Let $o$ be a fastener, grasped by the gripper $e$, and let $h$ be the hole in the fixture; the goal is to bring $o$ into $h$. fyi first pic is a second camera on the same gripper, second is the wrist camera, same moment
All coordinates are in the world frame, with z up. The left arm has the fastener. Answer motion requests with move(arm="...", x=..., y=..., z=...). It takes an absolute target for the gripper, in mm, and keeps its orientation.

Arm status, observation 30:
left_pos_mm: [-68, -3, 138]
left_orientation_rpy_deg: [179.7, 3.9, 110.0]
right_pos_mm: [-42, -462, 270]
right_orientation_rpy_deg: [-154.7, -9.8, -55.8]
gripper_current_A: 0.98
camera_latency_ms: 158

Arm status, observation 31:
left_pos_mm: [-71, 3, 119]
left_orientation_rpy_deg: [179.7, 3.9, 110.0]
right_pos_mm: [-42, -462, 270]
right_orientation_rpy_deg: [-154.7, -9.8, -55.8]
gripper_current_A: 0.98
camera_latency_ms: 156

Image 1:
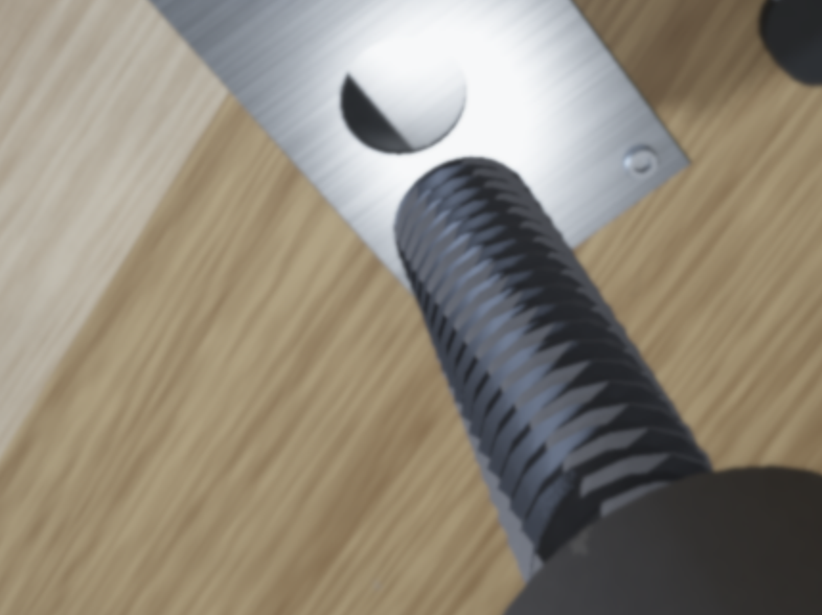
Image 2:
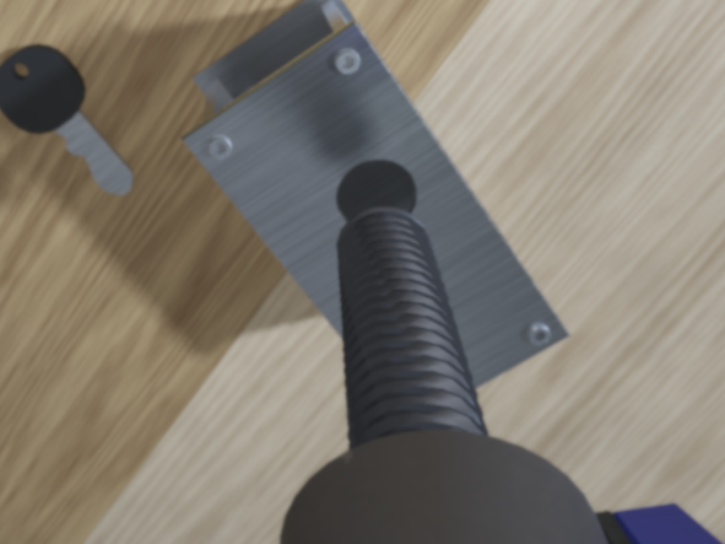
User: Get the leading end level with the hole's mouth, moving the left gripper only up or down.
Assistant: move(arm="left", x=-71, y=3, z=95)
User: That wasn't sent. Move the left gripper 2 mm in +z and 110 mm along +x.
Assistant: move(arm="left", x=39, y=3, z=121)
